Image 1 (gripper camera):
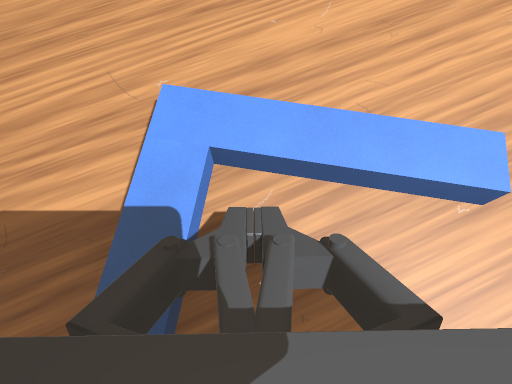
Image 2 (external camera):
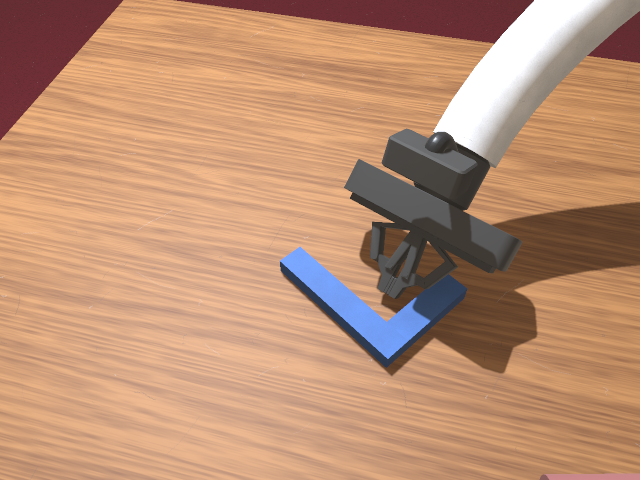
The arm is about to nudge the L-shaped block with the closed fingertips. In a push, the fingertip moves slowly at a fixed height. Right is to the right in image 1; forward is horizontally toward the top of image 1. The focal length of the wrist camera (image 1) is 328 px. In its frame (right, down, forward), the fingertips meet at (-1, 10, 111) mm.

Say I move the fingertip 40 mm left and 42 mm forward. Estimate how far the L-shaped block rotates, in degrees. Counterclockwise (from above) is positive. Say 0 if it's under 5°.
-23

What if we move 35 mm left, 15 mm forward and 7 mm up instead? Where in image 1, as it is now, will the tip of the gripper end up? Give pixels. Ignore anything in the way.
(148, 173)

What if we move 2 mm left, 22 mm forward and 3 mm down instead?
(249, 166)

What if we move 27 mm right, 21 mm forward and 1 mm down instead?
(327, 167)
